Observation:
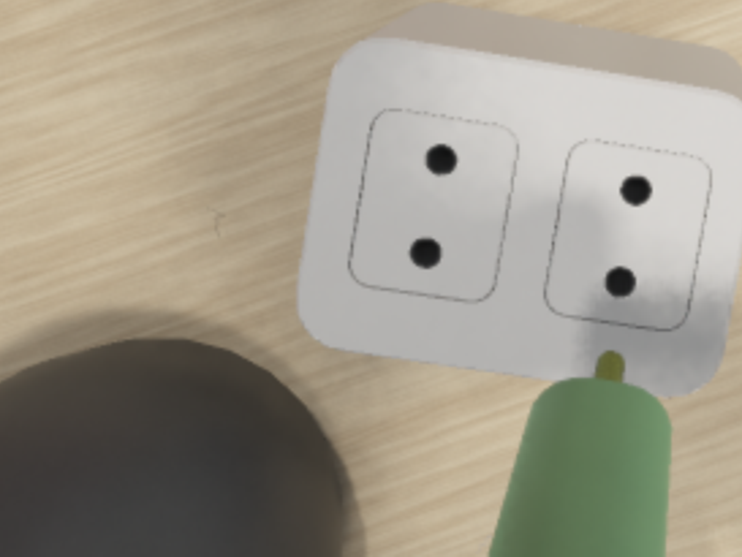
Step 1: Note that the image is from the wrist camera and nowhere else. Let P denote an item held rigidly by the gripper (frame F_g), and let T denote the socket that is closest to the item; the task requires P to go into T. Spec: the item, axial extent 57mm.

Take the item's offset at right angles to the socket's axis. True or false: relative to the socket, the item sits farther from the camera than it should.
True
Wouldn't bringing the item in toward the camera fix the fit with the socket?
Yes
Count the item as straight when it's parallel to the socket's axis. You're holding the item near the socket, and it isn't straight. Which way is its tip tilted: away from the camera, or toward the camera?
toward
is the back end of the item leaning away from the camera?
yes
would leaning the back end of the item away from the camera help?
no
